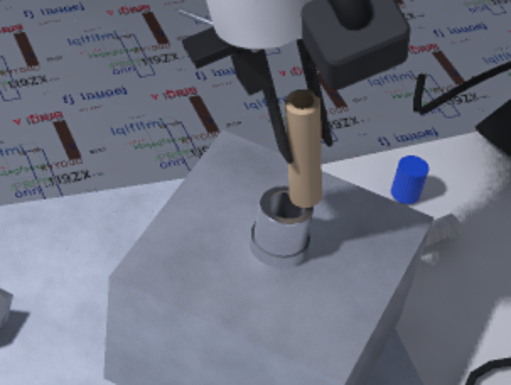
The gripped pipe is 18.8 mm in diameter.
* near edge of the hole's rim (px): (284, 217)
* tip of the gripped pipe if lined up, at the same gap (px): (287, 200)
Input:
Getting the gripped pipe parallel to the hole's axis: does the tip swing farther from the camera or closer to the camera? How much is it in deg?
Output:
7° closer
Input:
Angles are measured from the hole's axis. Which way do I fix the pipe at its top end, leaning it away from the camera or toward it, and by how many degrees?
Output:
Away from the camera, 7°
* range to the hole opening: 70.0 cm
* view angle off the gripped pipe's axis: 40°
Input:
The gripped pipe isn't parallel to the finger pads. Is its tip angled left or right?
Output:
left
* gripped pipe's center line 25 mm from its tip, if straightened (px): (312, 163)
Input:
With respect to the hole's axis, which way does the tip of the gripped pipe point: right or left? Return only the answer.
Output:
right
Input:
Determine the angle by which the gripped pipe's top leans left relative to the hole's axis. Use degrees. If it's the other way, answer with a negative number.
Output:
9
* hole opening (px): (286, 204)
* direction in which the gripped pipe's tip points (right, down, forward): [0.08, 0.60, 0.79]
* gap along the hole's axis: 3.4 mm
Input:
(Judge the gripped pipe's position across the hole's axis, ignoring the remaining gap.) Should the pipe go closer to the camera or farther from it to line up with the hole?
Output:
Closer
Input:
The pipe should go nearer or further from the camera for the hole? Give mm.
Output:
Nearer, 7.6 mm.
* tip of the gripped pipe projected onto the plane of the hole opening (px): (304, 199)
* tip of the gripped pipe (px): (305, 195)
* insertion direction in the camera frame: [-0.10, 0.66, 0.74]
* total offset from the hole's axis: 12.1 mm
